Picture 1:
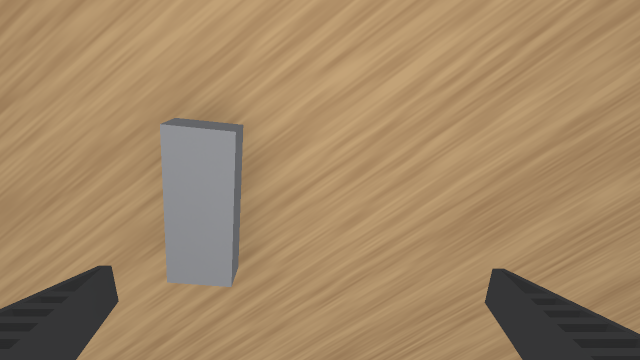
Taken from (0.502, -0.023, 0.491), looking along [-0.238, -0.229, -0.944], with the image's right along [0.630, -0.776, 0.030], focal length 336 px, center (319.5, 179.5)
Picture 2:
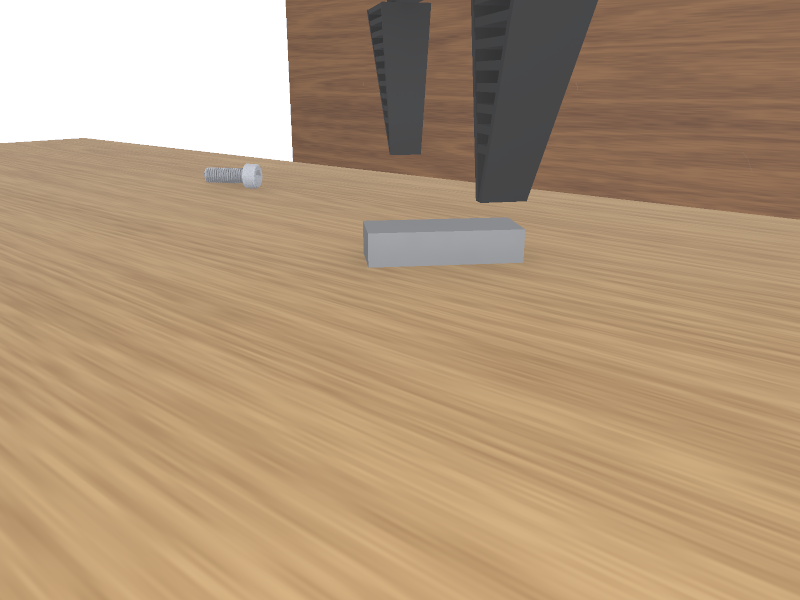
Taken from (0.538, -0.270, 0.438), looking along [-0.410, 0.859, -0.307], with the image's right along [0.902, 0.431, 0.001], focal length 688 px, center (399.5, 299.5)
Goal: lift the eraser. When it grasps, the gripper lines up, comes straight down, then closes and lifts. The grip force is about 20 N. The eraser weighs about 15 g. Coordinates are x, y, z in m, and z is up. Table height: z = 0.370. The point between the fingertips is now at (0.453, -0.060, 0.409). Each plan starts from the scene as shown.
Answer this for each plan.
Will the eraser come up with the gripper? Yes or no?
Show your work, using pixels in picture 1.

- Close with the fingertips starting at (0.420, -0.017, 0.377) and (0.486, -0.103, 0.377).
Open fingertips: (161, 230) and (447, 234)
Their height above the table: 0.007 m
Way in: clear.
The fingers overlap it by 0.007 m from their tips.
Width at the pads: 0.031 m
Once gripped, the pads press on it head-on.
Weight: about 15 g
Center of mass: (204, 205), 0.011 m horizontally from the middle of where it's gripped
The pads can hold that.
Answer: Yes

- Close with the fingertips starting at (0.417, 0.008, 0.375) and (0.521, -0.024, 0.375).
Open fingertips: (99, 197) and (350, 15)
Their height above the table: 0.005 m
Way in: clear.
The fingers overlap it by 0.008 m from their tips.
They only catch its edge, so the first finger pushes it aside.
Answer: No
